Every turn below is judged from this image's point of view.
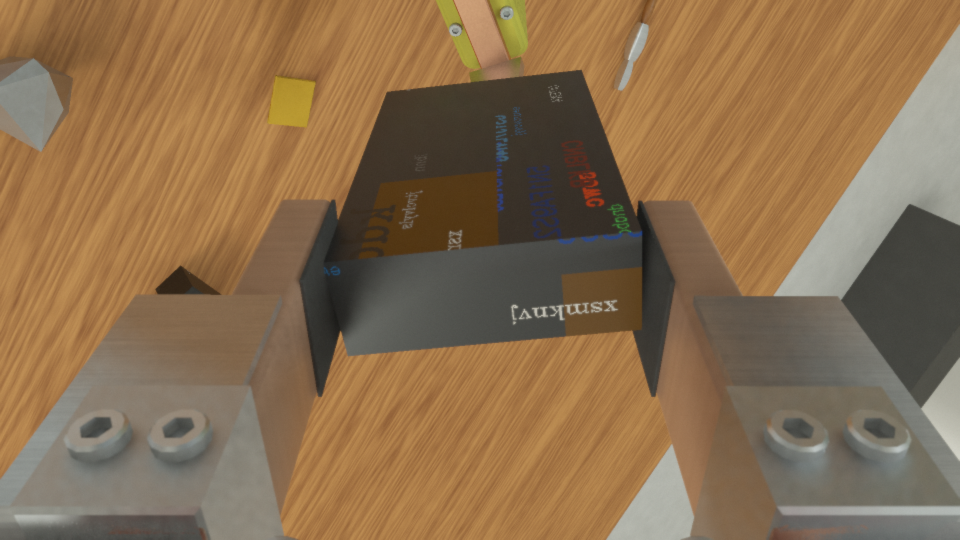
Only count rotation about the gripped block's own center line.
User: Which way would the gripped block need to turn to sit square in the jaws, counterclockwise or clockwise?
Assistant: Clockwise

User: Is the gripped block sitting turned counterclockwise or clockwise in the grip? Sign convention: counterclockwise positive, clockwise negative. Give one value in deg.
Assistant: 7
